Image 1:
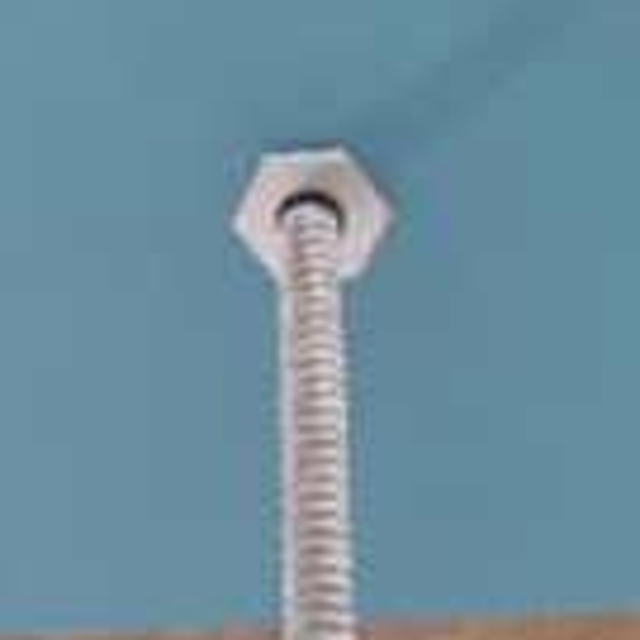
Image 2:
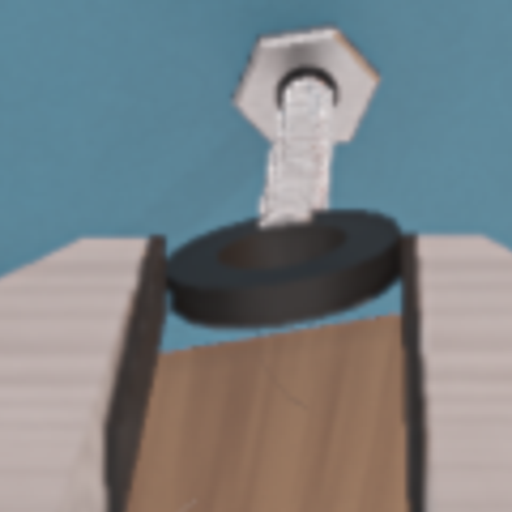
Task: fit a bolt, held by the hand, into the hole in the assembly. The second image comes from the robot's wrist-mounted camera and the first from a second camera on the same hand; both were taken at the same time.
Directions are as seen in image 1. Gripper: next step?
Tilt the bolt's tail end 6 deg left and 18 deg closer to the camera, pivoting on its tip. Then guide it straight in.

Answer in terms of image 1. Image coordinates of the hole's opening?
[310, 220]

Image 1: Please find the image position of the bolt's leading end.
[308, 222]

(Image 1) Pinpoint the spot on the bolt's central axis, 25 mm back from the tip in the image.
[317, 566]

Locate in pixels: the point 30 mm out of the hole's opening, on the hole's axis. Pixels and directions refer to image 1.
[276, 525]

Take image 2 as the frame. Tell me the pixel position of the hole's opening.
[307, 94]

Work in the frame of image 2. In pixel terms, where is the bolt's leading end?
[308, 103]

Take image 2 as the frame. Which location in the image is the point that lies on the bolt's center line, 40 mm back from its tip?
[284, 271]

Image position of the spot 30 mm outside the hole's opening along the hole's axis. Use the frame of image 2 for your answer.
[335, 346]

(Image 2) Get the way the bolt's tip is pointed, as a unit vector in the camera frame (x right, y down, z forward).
[-0.01, -0.05, 1.00]

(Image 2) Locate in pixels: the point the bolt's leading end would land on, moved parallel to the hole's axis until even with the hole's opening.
[307, 98]

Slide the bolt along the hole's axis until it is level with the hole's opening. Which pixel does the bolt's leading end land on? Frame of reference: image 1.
[309, 216]
